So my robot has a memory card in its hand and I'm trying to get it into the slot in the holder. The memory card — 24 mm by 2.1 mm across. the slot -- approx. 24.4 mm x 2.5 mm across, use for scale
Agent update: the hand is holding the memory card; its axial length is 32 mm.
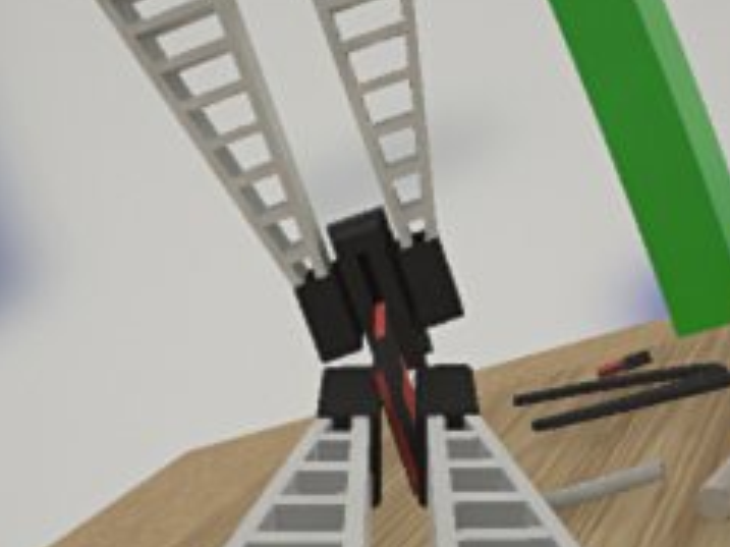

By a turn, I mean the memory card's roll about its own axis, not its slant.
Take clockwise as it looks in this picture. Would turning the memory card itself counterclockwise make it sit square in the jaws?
no

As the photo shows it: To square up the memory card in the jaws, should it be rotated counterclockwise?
no

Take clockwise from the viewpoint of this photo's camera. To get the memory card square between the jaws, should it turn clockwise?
yes

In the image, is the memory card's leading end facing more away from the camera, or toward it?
away

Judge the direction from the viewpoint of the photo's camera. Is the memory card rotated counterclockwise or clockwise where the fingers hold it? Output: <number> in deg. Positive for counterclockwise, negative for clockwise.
16
